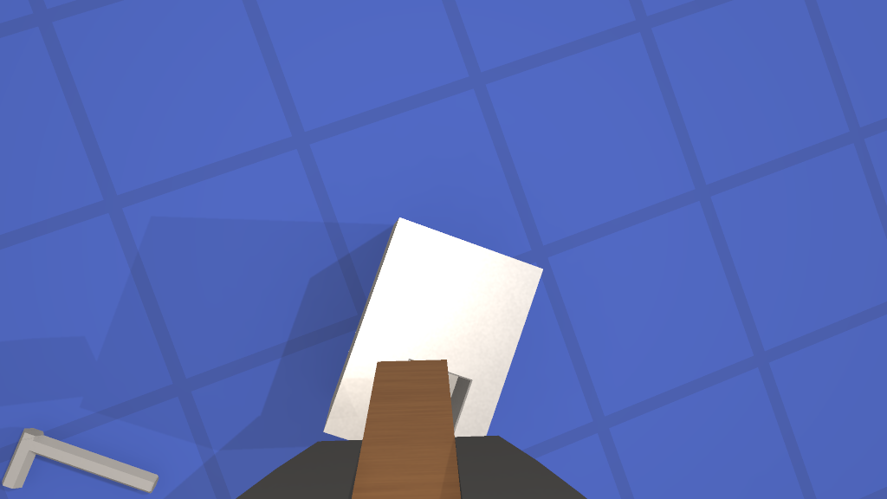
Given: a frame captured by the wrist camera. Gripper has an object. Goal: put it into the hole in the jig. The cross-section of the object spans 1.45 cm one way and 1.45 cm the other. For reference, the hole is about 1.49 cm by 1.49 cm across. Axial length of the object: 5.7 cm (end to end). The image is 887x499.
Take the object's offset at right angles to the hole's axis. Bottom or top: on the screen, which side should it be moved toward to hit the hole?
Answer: bottom
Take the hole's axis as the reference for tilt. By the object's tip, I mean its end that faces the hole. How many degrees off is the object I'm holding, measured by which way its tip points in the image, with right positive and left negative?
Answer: 5°
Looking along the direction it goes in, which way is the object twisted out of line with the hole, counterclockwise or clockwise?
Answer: It's twisted 21° counterclockwise out of line.
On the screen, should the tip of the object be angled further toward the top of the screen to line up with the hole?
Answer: No
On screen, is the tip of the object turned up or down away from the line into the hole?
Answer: up
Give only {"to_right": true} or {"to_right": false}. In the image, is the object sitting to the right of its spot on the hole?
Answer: {"to_right": false}
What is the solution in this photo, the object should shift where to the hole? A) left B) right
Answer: B
